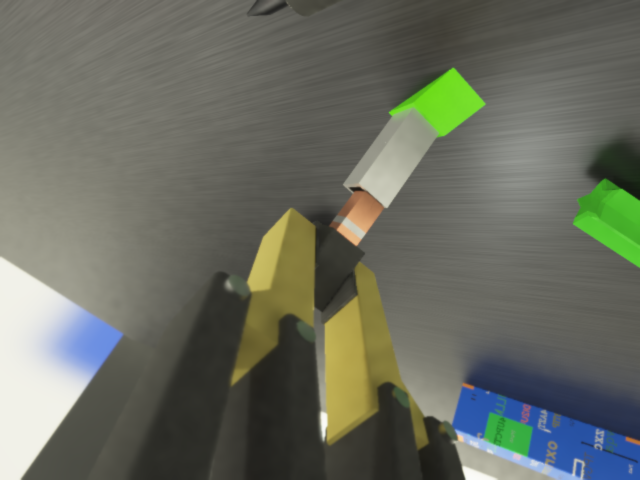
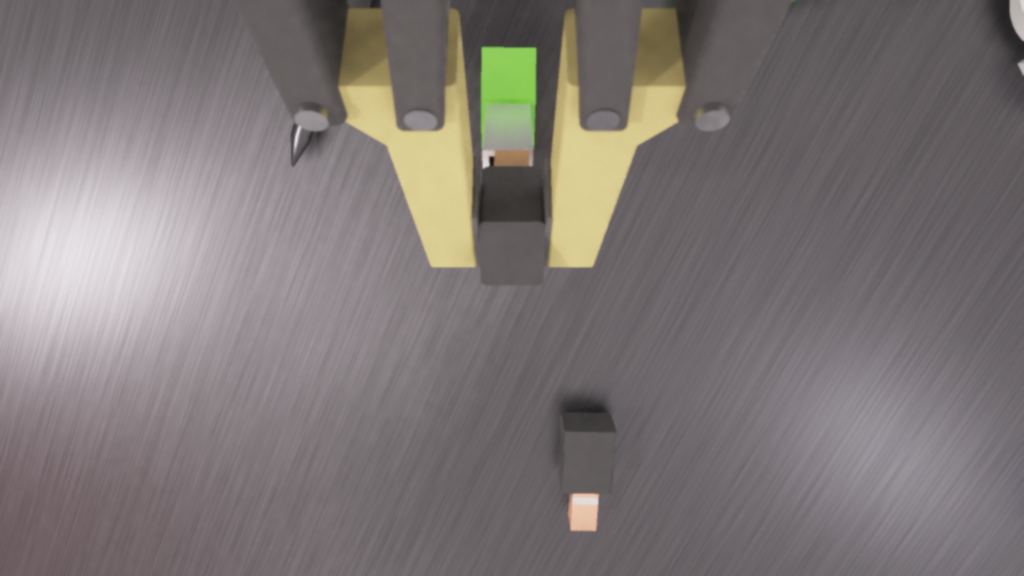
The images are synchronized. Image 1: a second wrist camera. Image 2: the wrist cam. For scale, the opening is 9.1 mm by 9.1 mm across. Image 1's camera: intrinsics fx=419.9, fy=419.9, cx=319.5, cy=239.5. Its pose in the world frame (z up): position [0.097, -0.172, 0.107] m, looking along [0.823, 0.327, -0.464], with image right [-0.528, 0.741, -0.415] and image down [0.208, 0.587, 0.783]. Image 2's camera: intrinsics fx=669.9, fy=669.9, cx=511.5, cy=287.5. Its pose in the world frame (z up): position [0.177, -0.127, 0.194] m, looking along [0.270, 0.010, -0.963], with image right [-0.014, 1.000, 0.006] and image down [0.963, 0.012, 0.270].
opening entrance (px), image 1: [364, 196]
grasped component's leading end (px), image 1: [369, 198]
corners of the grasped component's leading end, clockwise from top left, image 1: [355, 190], [365, 190], [384, 207], [373, 206]
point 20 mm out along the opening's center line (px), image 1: [327, 248]
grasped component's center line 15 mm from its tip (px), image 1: [340, 238]
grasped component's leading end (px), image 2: [511, 163]
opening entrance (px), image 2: [507, 173]
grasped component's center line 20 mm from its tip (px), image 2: [511, 210]
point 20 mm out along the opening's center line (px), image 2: [507, 215]
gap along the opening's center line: 0.4 mm
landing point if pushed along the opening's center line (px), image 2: [511, 163]
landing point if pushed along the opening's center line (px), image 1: [370, 197]

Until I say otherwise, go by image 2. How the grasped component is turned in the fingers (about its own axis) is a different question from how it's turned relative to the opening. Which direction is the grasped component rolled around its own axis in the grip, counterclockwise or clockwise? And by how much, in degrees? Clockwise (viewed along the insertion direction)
0.0°

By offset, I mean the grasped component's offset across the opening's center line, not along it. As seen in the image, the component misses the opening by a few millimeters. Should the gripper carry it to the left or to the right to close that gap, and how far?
To the left, 1.0 mm

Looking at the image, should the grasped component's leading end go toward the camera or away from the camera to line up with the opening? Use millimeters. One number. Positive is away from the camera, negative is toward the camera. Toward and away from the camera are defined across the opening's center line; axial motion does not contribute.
+2.7

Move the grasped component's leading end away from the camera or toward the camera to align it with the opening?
away

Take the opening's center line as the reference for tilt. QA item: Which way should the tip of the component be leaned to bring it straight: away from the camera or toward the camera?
The tip should be leaned 3.2° away from the camera.

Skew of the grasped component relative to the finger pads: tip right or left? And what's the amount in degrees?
left, 0.2°

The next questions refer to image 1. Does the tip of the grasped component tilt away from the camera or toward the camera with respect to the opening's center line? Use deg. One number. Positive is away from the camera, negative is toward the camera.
-3.1

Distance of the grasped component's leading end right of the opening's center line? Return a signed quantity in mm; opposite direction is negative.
+1.9

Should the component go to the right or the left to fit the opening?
It should go to the left.
